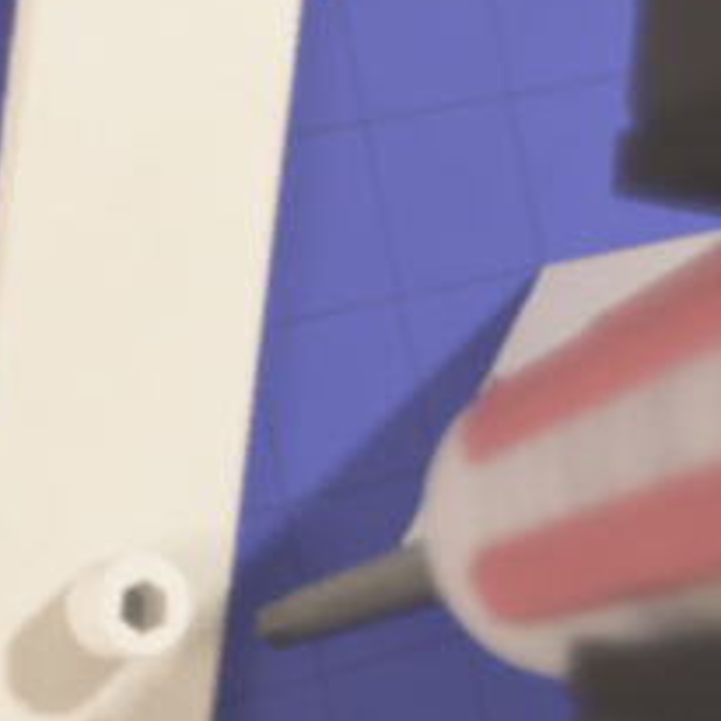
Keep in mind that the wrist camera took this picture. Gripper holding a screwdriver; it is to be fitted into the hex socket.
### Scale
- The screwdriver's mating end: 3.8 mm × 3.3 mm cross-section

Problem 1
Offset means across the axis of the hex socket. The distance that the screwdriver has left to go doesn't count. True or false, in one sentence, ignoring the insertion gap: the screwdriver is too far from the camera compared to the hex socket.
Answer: True, it is too far from the camera.

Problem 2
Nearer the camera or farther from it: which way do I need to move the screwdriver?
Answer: Nearer the camera.

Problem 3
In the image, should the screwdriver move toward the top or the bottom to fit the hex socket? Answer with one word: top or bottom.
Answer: top

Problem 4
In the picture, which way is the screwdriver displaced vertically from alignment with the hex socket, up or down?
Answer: Down

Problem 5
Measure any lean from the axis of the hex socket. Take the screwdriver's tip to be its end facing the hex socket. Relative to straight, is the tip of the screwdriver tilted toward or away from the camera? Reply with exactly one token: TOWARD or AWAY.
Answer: AWAY

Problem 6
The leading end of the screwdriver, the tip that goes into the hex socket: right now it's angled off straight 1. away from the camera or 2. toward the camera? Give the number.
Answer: 1

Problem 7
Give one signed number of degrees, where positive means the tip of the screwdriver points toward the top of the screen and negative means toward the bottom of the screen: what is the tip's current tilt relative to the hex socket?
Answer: -4

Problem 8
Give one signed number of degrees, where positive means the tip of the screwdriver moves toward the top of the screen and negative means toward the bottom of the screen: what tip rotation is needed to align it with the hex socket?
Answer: 4

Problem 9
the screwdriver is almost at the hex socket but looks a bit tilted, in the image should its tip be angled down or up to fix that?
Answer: its tip should be angled up.
